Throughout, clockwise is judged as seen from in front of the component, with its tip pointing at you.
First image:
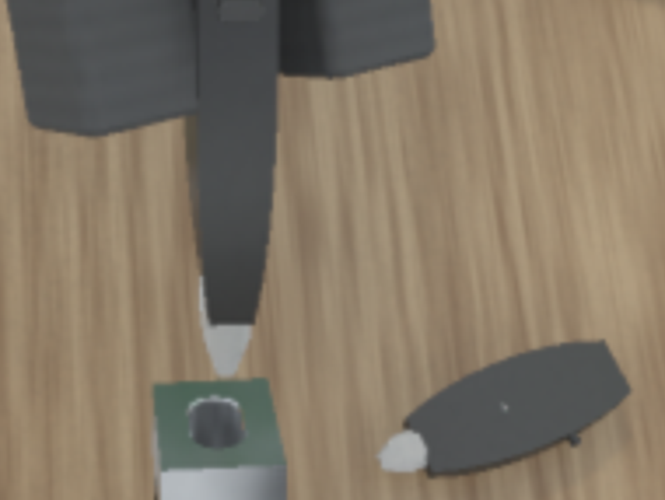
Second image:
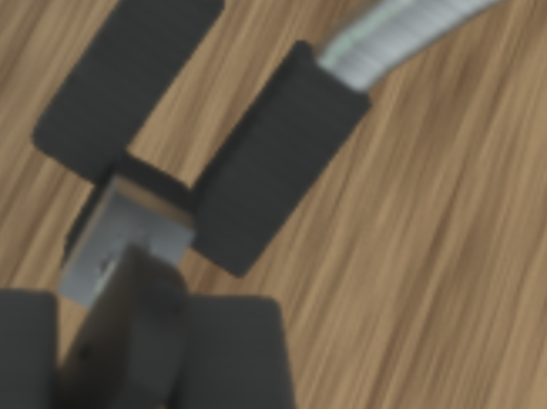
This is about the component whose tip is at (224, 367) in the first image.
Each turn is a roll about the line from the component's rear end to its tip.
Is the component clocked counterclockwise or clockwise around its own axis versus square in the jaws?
counterclockwise

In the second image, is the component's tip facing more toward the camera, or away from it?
away

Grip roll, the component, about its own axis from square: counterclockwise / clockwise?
counterclockwise
